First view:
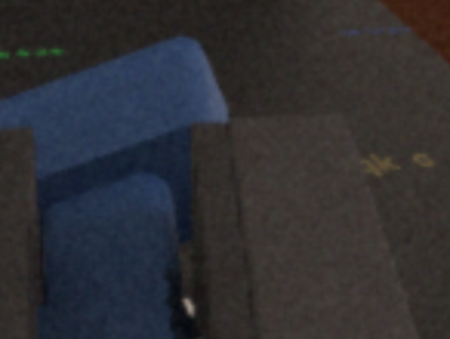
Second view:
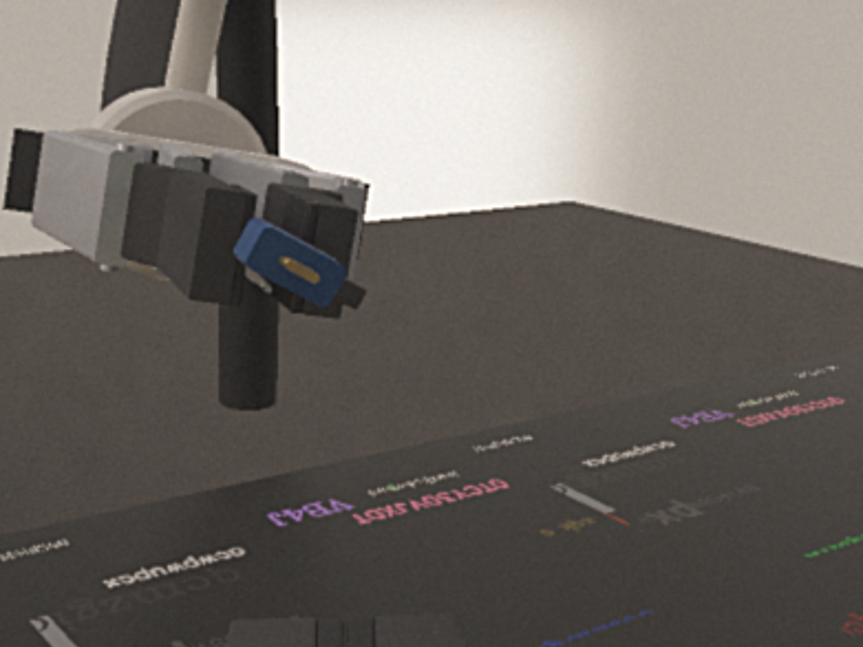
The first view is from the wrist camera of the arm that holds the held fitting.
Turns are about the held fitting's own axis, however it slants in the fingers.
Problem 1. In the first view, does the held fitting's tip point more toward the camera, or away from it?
away
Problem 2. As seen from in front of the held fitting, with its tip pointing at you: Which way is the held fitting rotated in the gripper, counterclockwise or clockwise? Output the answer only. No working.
clockwise
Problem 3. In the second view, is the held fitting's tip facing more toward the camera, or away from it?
toward
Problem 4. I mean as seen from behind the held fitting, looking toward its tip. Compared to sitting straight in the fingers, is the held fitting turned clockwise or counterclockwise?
counterclockwise
